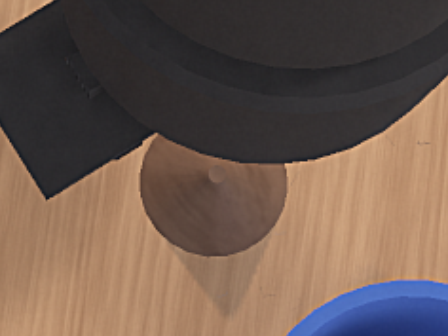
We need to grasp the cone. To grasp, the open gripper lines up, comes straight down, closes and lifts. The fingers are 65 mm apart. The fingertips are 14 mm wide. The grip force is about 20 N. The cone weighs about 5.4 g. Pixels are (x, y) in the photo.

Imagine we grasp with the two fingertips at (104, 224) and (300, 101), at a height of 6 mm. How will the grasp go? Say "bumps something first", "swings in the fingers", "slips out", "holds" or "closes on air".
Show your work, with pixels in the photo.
Way in: clear.
The fingers overlap it by 11 mm from their tips.
They meet a corner or a slope.
That's too steep for friction to hold.
Answer: slips out
